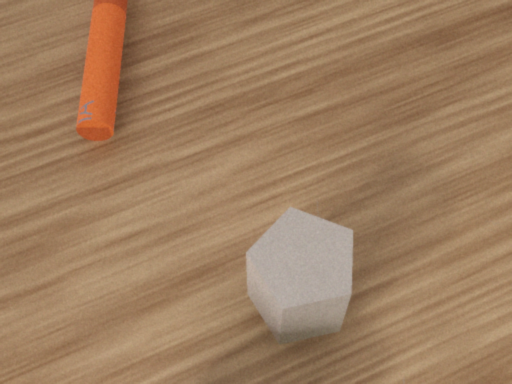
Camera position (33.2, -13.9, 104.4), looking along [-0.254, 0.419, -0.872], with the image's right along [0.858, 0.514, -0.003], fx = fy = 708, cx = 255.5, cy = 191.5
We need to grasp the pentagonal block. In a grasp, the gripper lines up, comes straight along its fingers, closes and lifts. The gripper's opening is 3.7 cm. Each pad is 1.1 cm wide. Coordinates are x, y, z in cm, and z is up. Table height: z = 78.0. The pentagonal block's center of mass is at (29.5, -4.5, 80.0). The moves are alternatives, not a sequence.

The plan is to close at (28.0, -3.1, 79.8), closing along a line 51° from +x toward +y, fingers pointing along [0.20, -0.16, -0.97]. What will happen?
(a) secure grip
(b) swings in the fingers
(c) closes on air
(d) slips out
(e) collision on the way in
d

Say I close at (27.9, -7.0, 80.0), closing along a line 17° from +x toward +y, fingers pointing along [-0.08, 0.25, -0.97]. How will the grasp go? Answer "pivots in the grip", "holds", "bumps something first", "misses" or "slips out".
bumps something first
